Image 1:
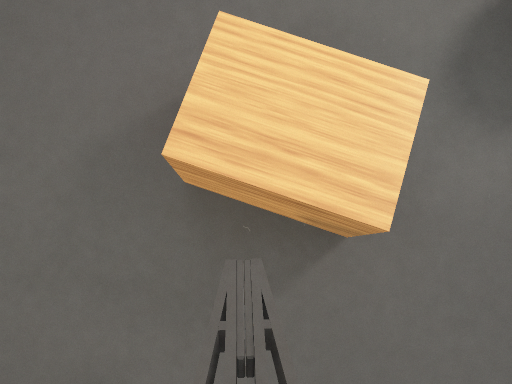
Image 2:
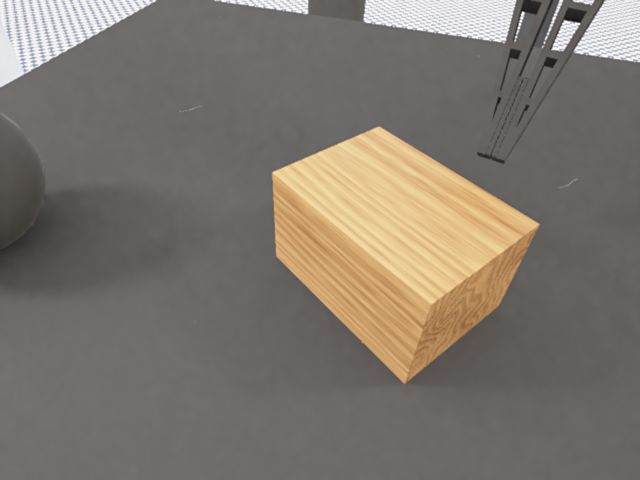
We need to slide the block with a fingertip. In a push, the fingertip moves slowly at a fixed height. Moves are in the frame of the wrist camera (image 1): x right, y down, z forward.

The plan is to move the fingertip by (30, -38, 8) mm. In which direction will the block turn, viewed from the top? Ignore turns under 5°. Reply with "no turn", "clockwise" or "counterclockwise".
counterclockwise

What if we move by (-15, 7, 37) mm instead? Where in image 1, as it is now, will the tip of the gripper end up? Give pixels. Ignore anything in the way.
(212, 266)

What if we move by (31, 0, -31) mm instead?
(368, 297)

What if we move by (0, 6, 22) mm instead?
(245, 270)
